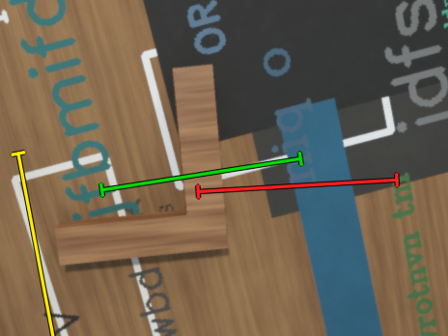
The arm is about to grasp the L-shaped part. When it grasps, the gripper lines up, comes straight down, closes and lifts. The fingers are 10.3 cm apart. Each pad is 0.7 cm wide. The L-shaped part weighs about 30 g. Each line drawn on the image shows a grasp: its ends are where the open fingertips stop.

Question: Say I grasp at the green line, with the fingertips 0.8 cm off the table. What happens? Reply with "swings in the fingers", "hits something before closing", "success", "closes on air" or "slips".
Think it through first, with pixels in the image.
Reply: Open fingertips: (101, 189) and (300, 158)
Way in: clear.
The fingers overlap it by 0.9 cm from their tips.
Width at the pads: 1.9 cm
Once gripped, the pads press on it head-on.
Weight: about 30 g
Center of mass: (167, 192), 1.9 cm horizontally from the middle of where it's gripped
The pads can hold that.
Answer: success
